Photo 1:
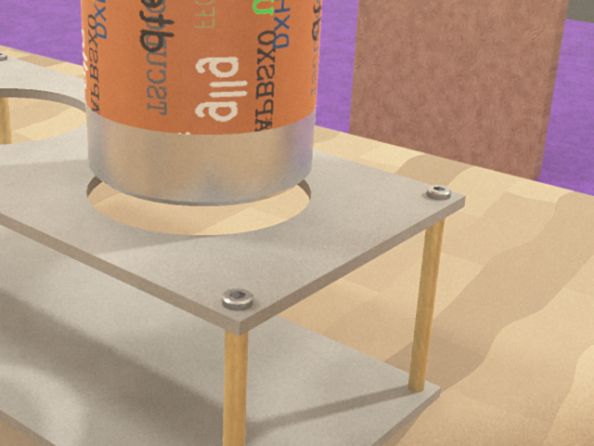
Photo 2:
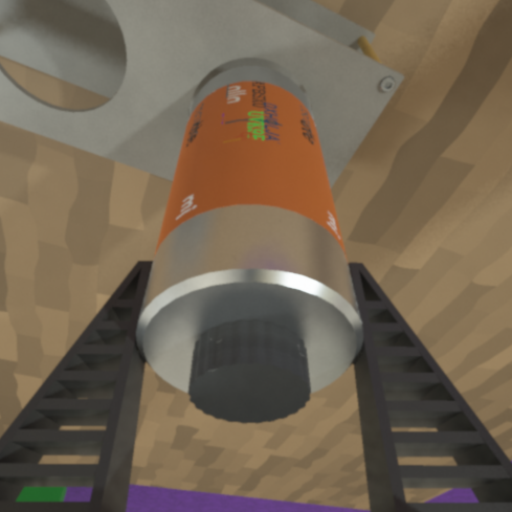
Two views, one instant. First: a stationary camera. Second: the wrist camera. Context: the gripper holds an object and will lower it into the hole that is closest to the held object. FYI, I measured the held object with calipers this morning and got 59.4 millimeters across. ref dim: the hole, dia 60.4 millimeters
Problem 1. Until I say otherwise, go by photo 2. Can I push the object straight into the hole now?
Yes. It's lined up and straight, so slide it straight in.
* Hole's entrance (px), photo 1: (200, 188)
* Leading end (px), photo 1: (201, 165)
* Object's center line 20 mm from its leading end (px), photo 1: (202, 93)
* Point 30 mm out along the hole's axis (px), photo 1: (200, 80)
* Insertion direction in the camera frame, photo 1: [-0.05, 0.91, 0.41]
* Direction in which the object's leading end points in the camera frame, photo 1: [-0.05, 0.91, 0.41]
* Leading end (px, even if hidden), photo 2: (251, 130)
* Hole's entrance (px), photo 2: (250, 123)
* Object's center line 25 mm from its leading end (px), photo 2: (251, 157)
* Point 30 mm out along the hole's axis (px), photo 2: (250, 155)
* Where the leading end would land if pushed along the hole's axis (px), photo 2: (251, 124)
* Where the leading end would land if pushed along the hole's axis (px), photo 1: (201, 188)
